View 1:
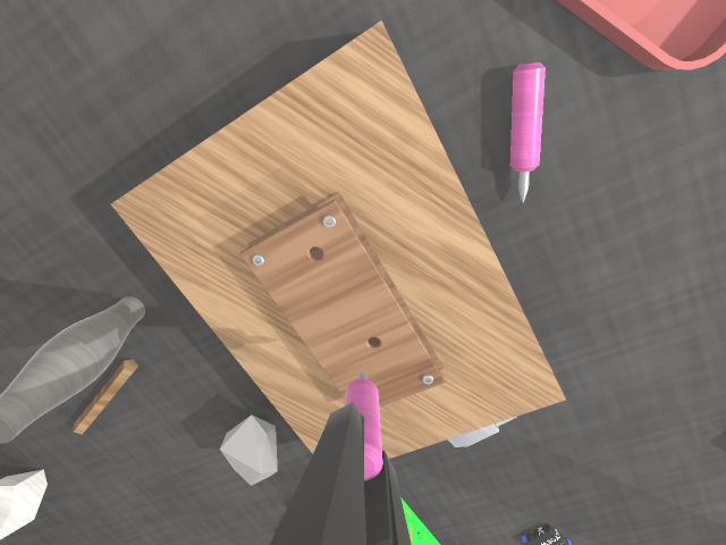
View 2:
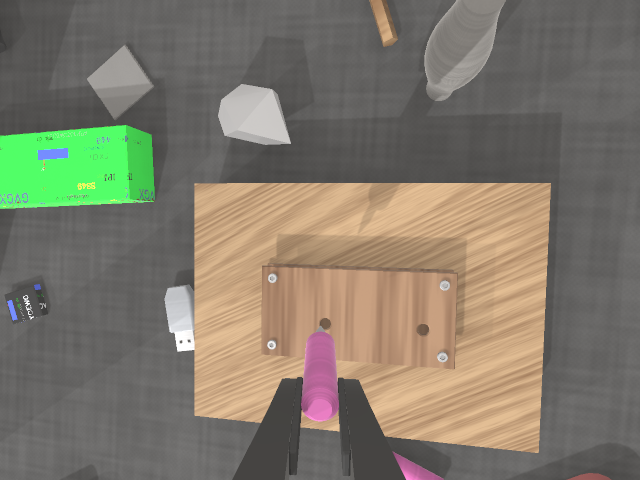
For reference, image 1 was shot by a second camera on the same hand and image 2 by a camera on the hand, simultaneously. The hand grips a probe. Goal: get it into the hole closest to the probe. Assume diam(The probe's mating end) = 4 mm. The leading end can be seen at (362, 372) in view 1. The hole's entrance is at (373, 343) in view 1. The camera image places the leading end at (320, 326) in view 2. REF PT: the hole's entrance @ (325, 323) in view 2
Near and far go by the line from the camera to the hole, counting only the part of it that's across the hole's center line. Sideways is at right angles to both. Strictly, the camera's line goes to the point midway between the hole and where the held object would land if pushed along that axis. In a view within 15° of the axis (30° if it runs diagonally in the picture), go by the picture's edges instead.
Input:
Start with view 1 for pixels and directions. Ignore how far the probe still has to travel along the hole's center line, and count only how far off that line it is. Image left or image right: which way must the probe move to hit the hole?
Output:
Image right

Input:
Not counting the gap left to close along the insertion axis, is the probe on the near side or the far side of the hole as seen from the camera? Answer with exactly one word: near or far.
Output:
far

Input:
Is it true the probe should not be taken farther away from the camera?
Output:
Yes

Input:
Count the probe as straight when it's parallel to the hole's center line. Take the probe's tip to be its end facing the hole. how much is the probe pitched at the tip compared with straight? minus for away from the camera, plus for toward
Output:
-13°

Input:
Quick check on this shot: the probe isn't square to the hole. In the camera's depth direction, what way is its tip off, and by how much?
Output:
Away from the camera, 13°

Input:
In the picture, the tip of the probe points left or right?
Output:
left

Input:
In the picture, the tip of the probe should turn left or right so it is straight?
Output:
right

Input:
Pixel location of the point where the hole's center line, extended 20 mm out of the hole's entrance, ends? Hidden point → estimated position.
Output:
(370, 375)

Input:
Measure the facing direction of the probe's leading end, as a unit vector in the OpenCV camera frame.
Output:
[0.02, -0.22, 0.98]

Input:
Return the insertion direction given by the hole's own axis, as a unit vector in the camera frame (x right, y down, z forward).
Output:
[0.10, -0.42, 0.90]

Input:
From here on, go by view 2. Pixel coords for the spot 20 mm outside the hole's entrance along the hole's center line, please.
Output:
(318, 337)

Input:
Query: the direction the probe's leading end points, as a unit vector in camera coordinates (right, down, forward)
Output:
[0.02, -0.22, 0.98]

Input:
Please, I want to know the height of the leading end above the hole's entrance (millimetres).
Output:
16.9

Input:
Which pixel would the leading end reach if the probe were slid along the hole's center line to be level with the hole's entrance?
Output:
(326, 316)

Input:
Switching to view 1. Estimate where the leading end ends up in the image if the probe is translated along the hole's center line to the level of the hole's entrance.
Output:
(365, 345)
